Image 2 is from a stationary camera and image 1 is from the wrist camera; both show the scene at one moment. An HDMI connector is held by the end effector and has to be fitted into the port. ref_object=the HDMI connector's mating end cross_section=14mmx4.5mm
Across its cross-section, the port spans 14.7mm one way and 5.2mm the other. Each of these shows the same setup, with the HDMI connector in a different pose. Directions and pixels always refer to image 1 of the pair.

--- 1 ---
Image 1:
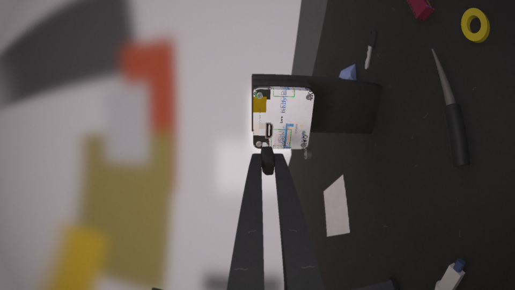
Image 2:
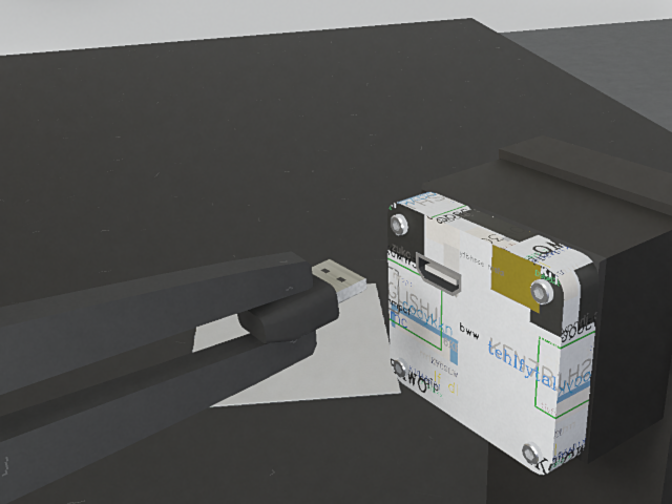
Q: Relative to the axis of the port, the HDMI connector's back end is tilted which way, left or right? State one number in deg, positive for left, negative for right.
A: -5
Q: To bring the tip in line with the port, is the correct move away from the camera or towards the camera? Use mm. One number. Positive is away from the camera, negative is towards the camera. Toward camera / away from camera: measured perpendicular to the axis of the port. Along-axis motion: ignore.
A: -6
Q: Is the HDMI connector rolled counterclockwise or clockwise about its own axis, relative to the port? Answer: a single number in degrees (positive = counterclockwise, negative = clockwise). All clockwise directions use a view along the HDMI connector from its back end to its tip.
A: 1
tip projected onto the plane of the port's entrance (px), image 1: (264, 137)

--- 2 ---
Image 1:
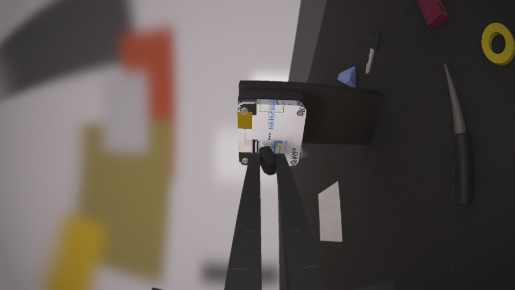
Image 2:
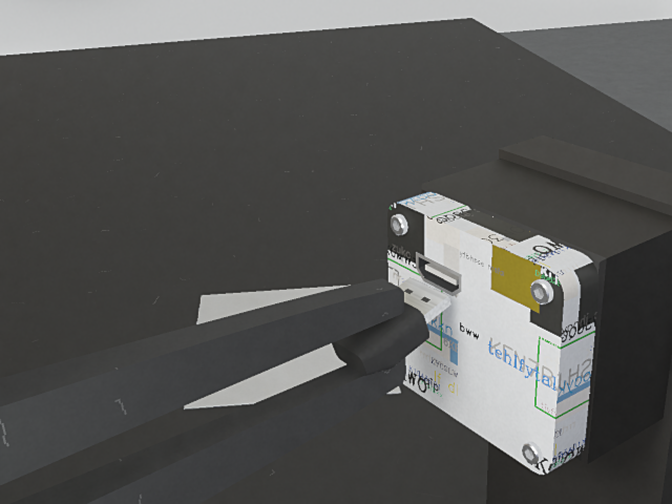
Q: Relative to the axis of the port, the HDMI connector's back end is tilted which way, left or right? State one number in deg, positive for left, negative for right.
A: -17
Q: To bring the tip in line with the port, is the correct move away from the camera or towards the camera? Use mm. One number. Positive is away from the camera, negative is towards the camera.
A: 0
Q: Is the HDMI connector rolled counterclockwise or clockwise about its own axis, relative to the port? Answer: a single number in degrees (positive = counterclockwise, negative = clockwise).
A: 1
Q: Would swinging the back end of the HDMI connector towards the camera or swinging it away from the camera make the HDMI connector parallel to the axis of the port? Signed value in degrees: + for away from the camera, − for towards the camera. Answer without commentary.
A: 1
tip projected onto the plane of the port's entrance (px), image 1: (260, 147)

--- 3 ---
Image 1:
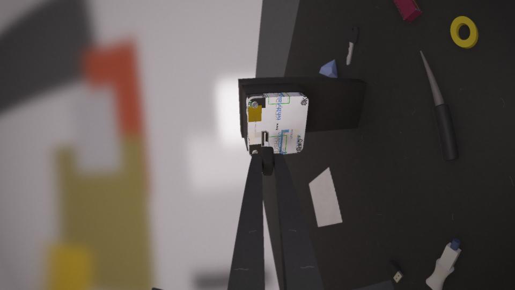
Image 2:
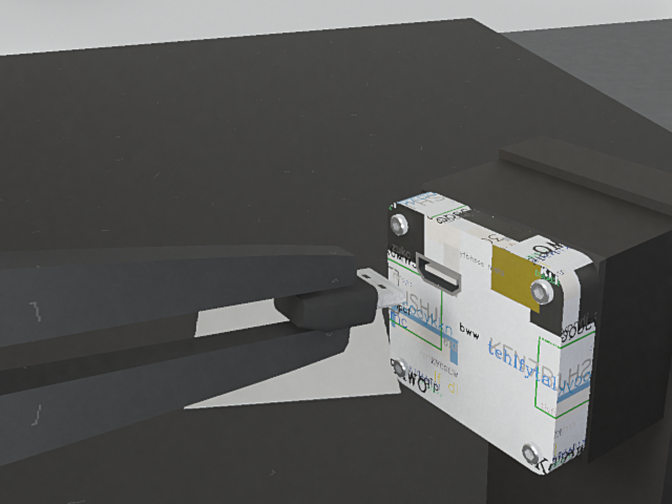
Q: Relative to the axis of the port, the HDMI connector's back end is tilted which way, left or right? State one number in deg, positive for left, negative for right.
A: 10
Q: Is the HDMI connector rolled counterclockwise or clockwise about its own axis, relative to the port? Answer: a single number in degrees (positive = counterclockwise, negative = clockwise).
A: -2
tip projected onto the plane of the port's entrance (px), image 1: (262, 139)
